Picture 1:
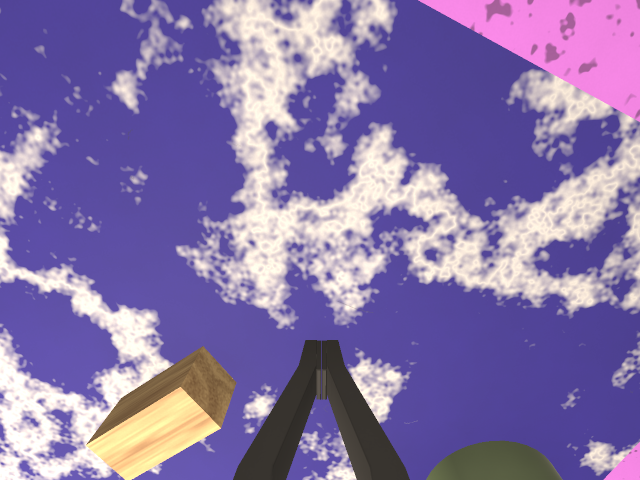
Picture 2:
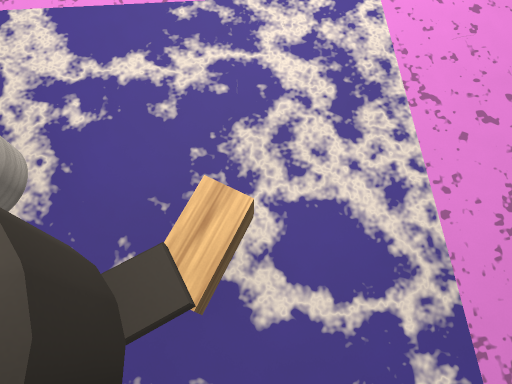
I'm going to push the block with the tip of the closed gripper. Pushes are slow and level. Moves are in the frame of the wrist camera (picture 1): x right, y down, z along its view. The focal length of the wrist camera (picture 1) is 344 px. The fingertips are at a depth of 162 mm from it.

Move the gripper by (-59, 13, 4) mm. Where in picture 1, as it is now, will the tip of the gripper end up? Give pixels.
(199, 377)

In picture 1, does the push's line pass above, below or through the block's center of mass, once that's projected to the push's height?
Above it

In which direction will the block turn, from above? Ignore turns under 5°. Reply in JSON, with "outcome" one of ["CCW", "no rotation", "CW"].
{"outcome": "CCW"}

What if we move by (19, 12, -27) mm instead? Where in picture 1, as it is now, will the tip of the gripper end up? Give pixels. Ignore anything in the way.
(370, 408)

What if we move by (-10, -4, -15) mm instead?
(299, 357)

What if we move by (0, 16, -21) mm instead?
(322, 410)

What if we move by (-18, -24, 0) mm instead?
(283, 302)
